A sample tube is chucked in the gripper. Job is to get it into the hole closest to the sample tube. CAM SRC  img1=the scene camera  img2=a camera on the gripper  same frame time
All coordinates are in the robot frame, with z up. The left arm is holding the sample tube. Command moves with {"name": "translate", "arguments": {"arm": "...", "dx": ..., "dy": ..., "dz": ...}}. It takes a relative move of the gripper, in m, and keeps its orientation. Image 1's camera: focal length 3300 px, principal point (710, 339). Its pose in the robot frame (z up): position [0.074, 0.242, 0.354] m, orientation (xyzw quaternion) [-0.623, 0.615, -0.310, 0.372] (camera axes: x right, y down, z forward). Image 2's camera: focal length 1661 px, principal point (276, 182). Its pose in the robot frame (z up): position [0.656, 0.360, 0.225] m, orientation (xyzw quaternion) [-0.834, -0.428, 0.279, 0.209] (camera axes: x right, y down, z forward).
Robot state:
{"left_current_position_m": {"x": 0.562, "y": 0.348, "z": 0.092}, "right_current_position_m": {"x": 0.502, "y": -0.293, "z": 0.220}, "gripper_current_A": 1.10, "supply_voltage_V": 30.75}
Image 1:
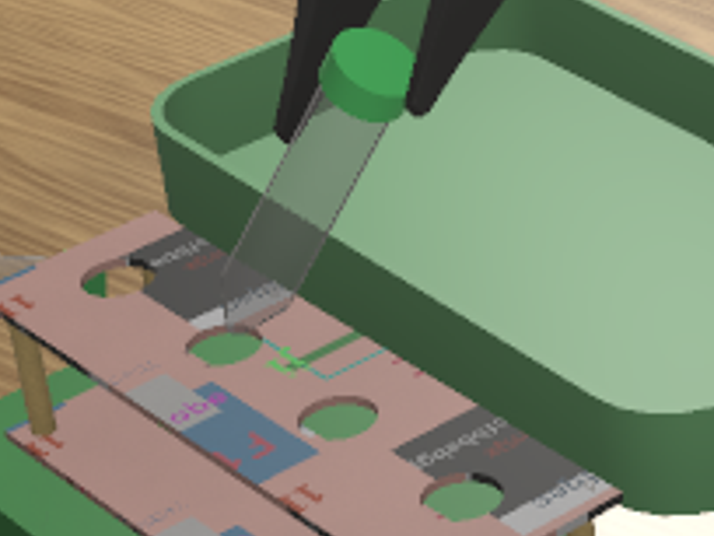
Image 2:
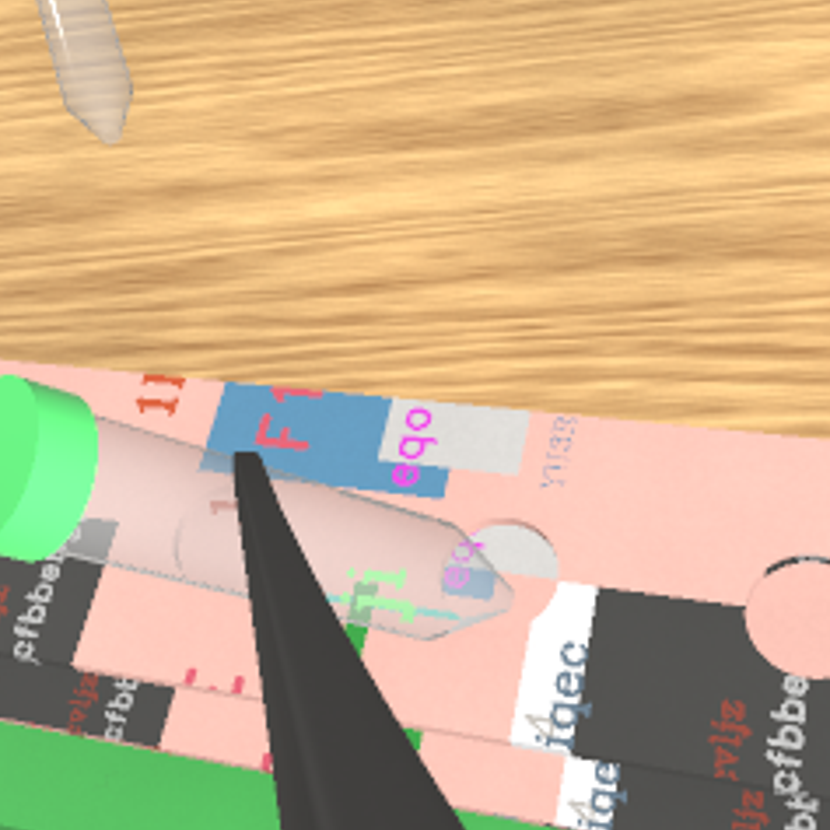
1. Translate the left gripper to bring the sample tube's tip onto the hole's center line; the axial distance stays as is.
{"name": "translate", "arguments": {"arm": "left", "dx": -0.003, "dy": 0.002, "dz": 0.000}}
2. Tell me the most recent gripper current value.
1.10 A
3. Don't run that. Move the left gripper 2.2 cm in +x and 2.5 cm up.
{"name": "translate", "arguments": {"arm": "left", "dx": 0.022, "dy": 0.000, "dz": 0.025}}
